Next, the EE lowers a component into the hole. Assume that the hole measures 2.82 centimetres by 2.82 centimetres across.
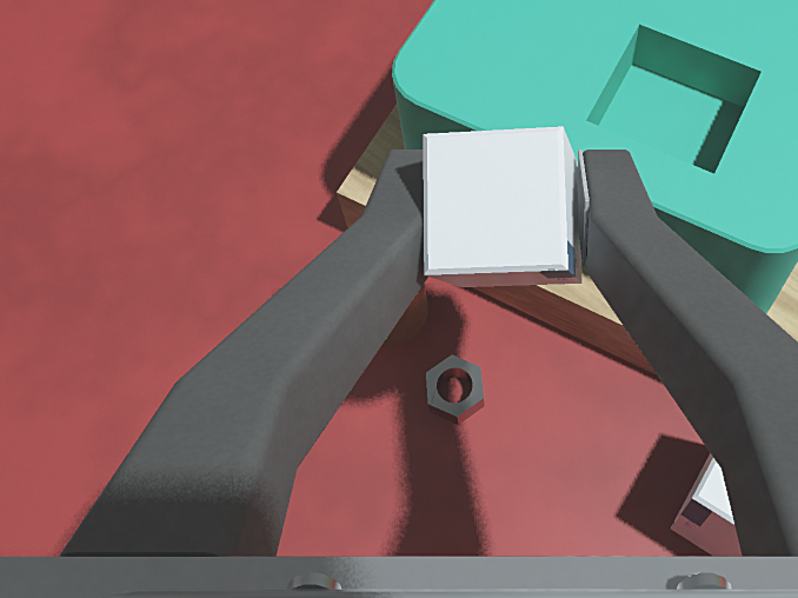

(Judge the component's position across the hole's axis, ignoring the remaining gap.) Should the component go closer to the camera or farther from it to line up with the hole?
Farther

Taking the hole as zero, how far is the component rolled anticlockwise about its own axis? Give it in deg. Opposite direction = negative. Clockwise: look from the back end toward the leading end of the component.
27

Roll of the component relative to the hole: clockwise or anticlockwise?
Anticlockwise

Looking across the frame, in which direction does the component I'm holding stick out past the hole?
To the left.

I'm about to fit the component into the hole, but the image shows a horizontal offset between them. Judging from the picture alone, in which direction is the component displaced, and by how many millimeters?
Left, 25.6 mm.

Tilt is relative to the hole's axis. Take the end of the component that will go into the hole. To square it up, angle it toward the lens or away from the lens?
Toward the lens

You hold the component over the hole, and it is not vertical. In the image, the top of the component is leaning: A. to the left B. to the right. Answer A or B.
A

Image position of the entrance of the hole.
[675, 95]

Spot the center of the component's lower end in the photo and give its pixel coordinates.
[520, 225]

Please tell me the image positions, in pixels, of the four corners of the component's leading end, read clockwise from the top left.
[465, 173], [573, 168], [577, 279], [467, 282]

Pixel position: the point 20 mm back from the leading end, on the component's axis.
[504, 210]

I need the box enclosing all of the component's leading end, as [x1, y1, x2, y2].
[465, 168, 577, 282]

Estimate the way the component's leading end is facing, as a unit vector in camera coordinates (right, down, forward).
[0.14, 0.19, 0.97]

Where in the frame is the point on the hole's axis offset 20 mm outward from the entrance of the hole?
[689, 37]

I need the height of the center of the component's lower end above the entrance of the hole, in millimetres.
12.3

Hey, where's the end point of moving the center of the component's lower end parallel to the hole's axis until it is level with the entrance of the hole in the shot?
[519, 254]
